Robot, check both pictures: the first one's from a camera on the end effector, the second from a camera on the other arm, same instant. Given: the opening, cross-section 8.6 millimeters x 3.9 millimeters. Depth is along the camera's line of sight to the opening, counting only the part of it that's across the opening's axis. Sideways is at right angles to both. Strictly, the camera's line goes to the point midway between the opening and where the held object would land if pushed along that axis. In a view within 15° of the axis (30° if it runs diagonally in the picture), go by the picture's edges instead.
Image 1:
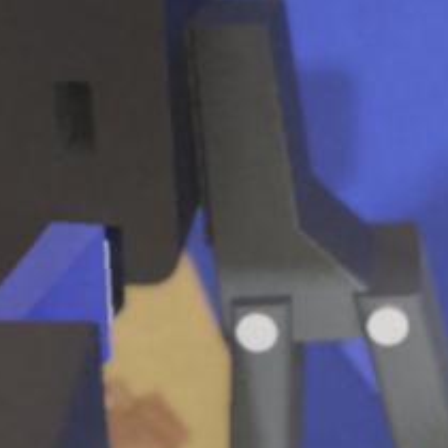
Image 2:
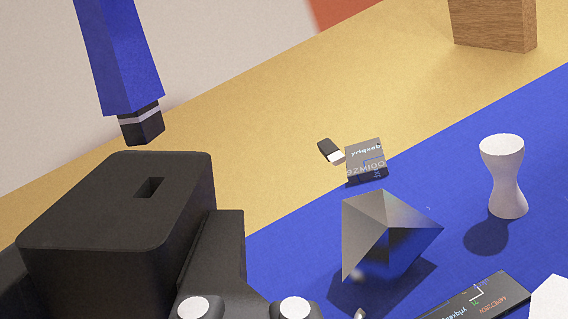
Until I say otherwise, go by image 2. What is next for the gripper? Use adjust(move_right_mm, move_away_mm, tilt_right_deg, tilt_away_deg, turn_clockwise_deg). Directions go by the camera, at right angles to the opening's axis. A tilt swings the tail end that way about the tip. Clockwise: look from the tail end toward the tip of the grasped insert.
adjust(-1.5, 10.2, 5, -8, 0)

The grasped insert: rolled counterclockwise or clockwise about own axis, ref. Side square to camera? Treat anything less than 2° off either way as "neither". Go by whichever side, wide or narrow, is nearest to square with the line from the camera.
clockwise
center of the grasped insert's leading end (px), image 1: (106, 264)
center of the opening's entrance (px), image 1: (74, 120)
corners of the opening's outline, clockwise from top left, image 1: (52, 81), (90, 81), (97, 159), (59, 158)
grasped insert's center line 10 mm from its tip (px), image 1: (63, 311)
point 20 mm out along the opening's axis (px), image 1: (17, 205)
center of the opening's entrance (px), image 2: (149, 186)
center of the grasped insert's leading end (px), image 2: (147, 137)
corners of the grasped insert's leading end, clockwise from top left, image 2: (127, 146), (148, 131), (165, 129), (146, 144)
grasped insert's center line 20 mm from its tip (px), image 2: (110, 15)
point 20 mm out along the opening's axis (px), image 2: (130, 98)
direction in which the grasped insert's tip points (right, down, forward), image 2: [0.14, 0.92, 0.36]
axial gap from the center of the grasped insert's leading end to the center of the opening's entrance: 15.4 mm
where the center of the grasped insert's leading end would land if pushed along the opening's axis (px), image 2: (162, 210)
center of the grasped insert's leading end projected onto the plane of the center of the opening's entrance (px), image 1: (139, 194)
